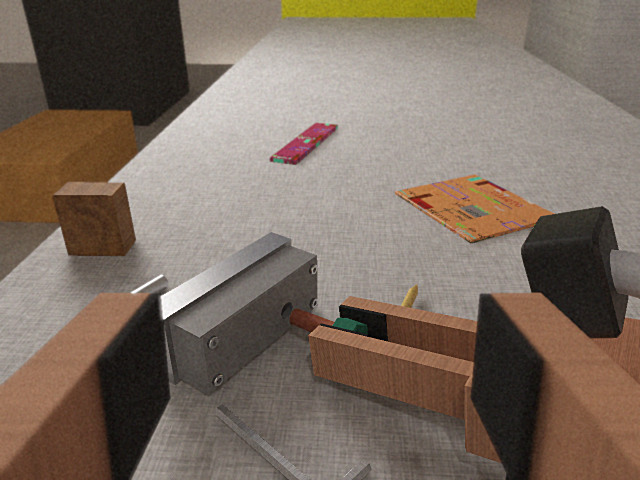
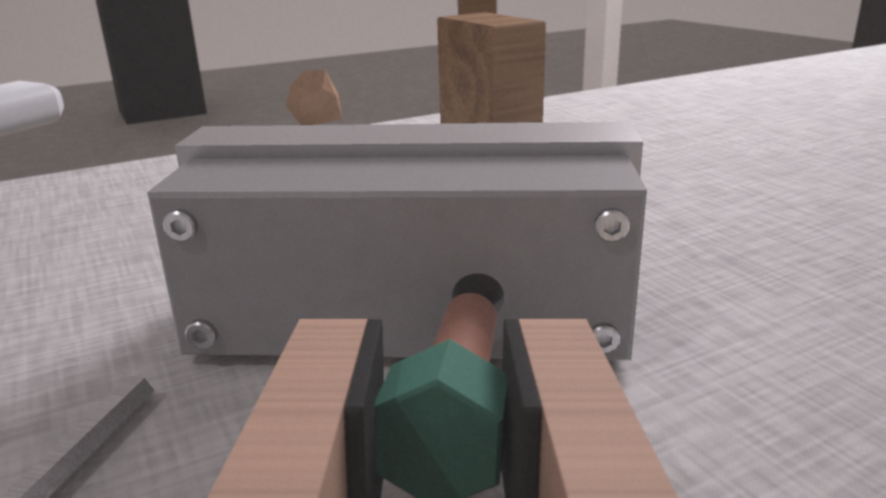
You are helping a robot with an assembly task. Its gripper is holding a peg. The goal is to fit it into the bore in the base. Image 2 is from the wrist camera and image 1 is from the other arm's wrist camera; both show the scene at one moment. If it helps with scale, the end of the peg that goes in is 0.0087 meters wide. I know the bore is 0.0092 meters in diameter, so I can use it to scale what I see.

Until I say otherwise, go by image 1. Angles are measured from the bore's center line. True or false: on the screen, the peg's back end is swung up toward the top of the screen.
True
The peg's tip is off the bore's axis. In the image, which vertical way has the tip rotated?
Down
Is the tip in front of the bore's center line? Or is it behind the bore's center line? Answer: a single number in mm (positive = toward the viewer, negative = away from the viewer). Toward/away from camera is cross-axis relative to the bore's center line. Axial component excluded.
0.4
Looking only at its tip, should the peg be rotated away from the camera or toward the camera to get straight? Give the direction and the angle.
Toward the camera, 7.7°
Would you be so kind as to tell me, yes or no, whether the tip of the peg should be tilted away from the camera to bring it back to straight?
No
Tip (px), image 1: [295, 316]
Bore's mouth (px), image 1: [286, 310]
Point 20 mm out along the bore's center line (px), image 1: [318, 324]
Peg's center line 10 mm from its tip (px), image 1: [310, 322]
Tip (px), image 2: [470, 317]
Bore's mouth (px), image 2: [477, 296]
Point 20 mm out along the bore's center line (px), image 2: [474, 359]
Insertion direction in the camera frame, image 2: [0.07, -0.41, 0.91]
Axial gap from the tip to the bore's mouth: 6.3 mm
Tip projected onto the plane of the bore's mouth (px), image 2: [472, 299]
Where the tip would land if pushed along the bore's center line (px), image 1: [285, 312]
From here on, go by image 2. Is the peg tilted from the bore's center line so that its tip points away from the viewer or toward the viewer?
Away
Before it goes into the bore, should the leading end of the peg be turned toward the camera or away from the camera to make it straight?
toward
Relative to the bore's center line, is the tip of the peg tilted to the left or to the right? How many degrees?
4.4° right
